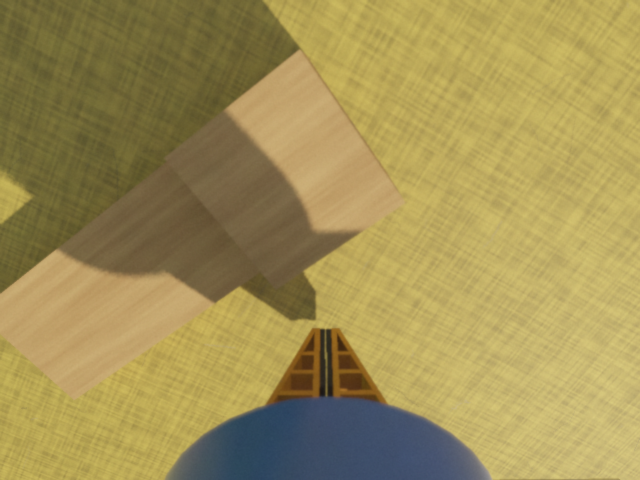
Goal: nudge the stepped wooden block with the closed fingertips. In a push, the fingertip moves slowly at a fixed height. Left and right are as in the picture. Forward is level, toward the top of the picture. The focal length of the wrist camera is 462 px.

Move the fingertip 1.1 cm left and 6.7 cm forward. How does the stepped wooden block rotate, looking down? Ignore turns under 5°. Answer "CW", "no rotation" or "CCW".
CCW
